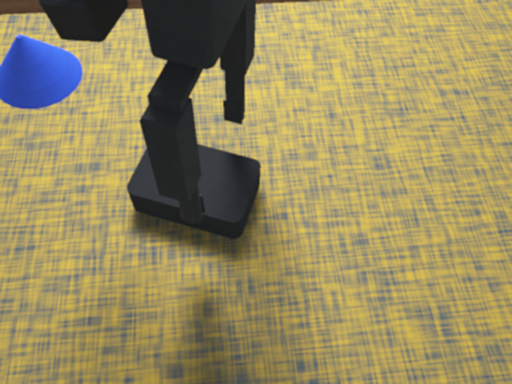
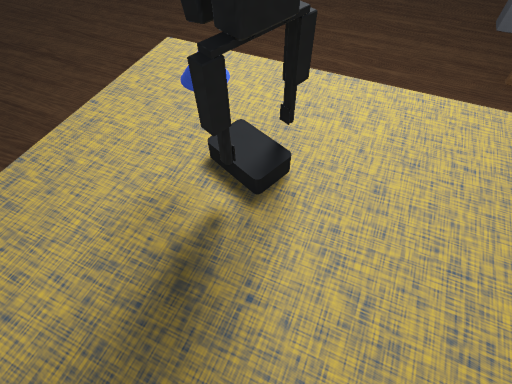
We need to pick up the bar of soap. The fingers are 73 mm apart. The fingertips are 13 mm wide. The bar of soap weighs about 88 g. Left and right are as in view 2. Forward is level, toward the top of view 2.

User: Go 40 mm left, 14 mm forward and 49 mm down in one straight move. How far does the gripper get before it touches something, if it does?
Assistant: About 37 mm
